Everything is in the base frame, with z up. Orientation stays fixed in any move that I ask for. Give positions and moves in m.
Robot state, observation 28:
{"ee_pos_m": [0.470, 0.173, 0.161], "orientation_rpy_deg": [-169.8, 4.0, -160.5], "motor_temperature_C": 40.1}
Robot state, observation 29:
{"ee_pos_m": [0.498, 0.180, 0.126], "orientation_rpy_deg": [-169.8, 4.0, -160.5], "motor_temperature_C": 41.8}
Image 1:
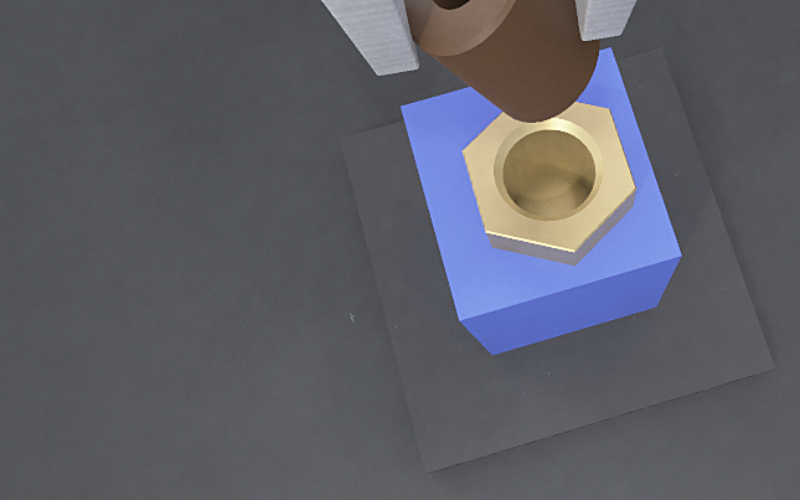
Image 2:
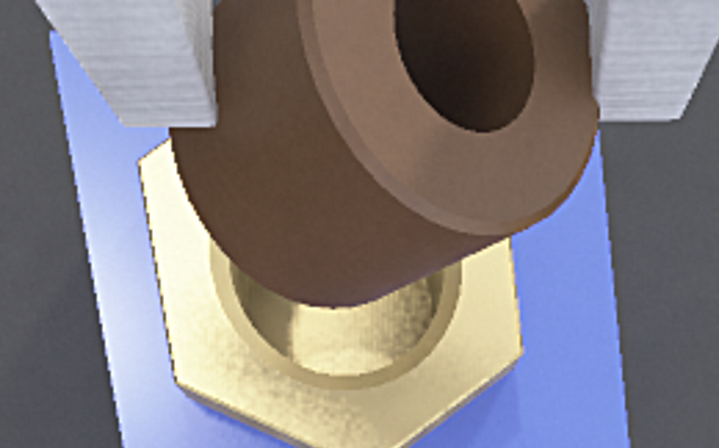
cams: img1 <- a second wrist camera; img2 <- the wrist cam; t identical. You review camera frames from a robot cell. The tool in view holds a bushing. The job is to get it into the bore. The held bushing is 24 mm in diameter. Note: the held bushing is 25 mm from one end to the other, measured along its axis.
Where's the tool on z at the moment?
0.126
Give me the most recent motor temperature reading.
41.8 C
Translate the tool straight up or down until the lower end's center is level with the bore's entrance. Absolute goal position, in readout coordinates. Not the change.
[0.498, 0.180, 0.087]
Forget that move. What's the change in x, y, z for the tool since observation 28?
[0.028, 0.007, -0.035]
